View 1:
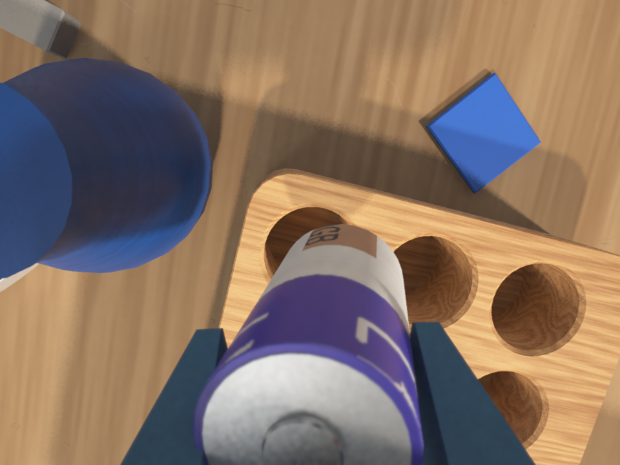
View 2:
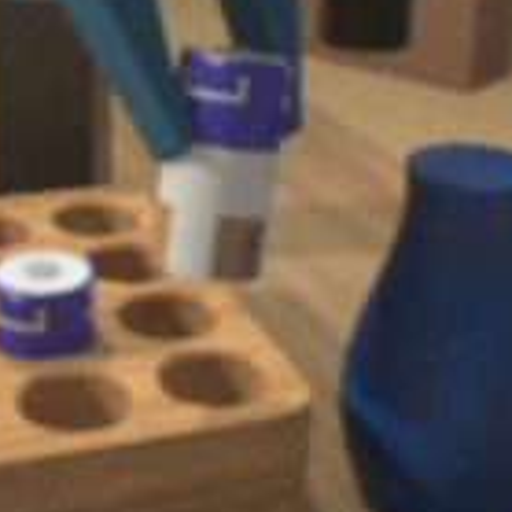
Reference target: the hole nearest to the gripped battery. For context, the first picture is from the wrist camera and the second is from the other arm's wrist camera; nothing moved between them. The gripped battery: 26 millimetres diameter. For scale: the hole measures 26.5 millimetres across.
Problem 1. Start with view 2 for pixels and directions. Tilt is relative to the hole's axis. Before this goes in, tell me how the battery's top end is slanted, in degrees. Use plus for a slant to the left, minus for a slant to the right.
-6°
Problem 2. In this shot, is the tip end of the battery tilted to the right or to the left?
It's tilted to the left.
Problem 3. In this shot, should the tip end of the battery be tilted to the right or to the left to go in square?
It should be tilted to the right.
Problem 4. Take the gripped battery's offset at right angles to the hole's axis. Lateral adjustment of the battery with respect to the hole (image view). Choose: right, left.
Right
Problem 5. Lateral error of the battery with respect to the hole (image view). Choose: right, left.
Left
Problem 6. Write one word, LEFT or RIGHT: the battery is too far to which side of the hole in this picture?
LEFT
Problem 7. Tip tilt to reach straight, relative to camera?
12° away from the camera.
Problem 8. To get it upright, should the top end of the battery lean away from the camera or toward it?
toward
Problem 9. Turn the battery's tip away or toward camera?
away
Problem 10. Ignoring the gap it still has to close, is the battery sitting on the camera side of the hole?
Yes
